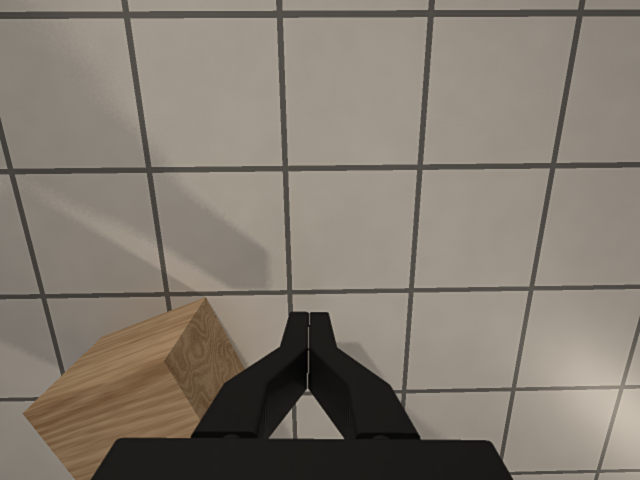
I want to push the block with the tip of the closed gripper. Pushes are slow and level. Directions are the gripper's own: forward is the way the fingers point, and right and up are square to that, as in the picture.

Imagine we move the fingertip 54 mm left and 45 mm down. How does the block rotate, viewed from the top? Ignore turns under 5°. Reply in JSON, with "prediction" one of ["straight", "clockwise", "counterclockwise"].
{"prediction": "clockwise"}

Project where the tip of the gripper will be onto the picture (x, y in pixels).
(190, 415)

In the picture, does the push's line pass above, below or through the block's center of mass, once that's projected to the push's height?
Below it

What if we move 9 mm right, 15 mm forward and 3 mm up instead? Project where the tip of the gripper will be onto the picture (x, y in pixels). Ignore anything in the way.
(329, 310)

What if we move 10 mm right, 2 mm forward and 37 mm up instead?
(335, 248)
